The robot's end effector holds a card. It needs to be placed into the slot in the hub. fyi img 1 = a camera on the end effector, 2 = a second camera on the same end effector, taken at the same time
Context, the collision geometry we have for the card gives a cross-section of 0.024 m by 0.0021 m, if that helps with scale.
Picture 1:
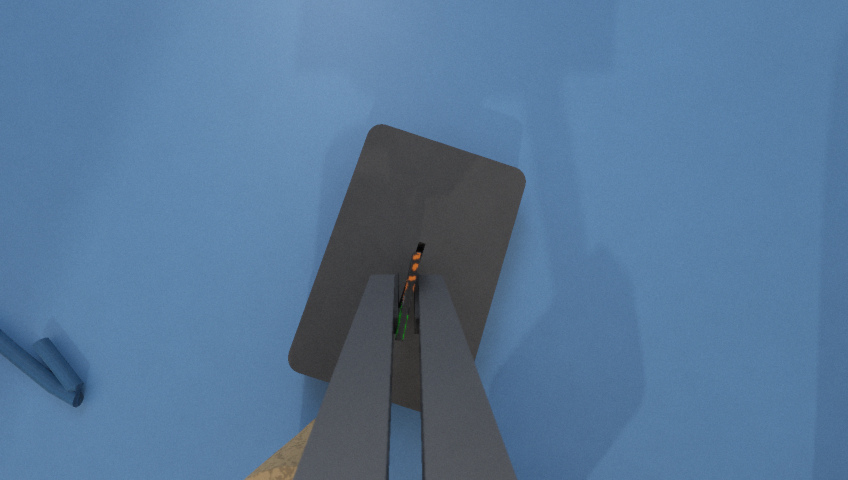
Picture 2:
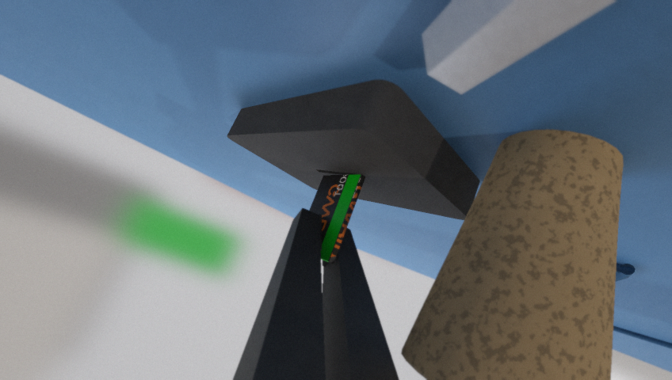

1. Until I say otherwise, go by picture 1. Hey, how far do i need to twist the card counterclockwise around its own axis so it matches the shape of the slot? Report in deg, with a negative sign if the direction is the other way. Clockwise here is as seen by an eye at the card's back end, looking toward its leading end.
-6
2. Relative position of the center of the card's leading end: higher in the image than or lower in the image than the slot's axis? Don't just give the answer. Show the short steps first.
Leading end at (407, 289), slot at (411, 275)
Gap along the axis ≈ 0.9 mm
Pushed straight in, it lands at (407, 289)
Its miss has a component of 14.1 px toward the bottom of the picture
Scale that way ≈ 2.85 px/mm
Offset = 14.1 / 2.85 = 4.9 mm
Answer: lower
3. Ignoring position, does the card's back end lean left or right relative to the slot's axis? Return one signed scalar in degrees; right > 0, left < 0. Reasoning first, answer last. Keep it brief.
Leading end at (407, 289)
30 mm back along its center line: (408, 295)
If it were straight, that would be at (409, 289)
The difference has a component of 1.7 px left
At about 3.68 px/mm, that's 1.7 / 3.68 = 0.5 mm
Its back end leans asin(0.5 / 30) = 1° that way, so its leading end points right
Answer: -1
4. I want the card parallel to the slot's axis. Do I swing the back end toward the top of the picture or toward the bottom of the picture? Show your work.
Leading end at (407, 289)
30 mm back along its center line: (408, 295)
If it were straight, that would be at (409, 289)
The difference has a component of 5.8 px toward the bottom of the picture
At about 3.71 px/mm, that's 5.8 / 3.71 = 1.6 mm
Its back end leans asin(1.6 / 30) = 3° that way, so its leading end points toward the top of the picture
Answer: up
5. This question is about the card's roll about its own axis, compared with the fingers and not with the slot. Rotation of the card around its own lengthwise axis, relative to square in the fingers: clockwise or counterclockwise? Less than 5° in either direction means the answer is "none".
clockwise
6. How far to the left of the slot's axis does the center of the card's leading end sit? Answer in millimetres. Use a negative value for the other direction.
1.5
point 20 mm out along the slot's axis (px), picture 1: (413, 273)
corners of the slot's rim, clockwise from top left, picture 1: (419, 241), (425, 243), (404, 309), (397, 307)
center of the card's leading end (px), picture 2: (342, 175)
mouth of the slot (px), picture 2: (335, 172)
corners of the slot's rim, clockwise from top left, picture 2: (315, 169), (354, 173), (358, 176), (319, 172)
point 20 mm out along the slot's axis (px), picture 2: (315, 219)
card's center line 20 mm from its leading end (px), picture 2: (324, 224)
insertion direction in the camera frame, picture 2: [0.39, -0.90, 0.19]
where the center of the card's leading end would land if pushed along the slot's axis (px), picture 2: (343, 173)
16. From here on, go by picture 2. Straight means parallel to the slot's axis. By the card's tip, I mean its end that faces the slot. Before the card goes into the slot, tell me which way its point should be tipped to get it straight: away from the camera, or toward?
Toward
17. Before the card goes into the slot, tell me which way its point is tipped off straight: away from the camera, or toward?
Away
